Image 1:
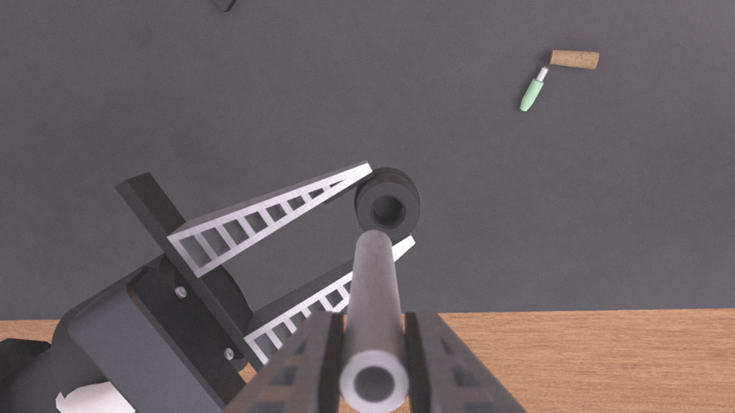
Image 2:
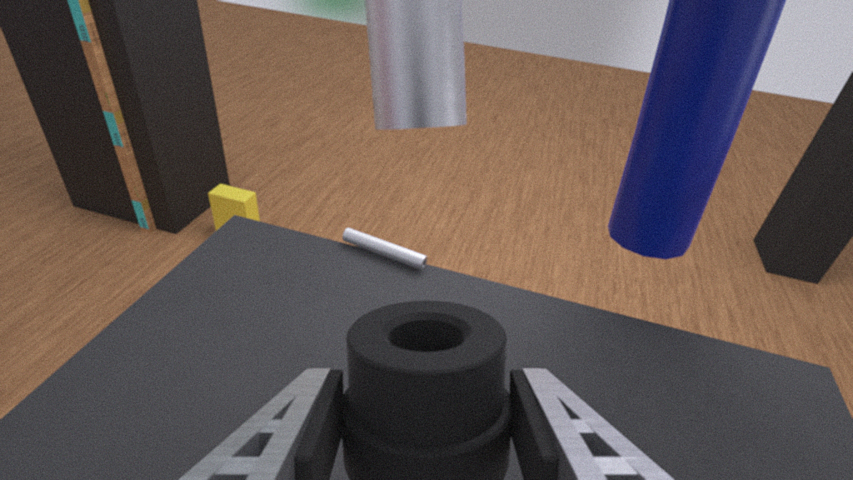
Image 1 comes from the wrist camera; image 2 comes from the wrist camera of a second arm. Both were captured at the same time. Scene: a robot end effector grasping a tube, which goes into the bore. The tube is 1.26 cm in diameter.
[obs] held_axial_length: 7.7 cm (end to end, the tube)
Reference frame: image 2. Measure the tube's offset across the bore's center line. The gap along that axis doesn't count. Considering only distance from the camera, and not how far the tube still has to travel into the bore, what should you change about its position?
Move it farther from the camera
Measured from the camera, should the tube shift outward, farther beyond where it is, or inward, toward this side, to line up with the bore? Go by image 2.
Outward
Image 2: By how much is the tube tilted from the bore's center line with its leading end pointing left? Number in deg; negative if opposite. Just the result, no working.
-3
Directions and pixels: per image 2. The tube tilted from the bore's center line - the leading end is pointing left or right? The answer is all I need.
Right
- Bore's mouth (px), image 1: (388, 212)
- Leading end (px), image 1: (374, 247)
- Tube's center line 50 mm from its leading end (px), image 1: (374, 312)
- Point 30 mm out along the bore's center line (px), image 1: (391, 236)
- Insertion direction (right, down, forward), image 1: [0.01, -0.27, 0.96]
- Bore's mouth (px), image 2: (426, 330)
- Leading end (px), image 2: (420, 126)
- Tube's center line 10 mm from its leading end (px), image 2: (416, 49)
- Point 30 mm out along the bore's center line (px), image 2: (426, 149)
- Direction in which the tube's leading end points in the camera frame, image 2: [0.06, 0.97, 0.24]
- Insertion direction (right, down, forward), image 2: [0.00, 0.96, 0.27]
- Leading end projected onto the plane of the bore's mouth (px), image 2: (421, 349)
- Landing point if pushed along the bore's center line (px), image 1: (373, 218)
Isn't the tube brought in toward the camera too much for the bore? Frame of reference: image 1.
No
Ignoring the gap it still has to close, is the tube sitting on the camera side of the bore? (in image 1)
No
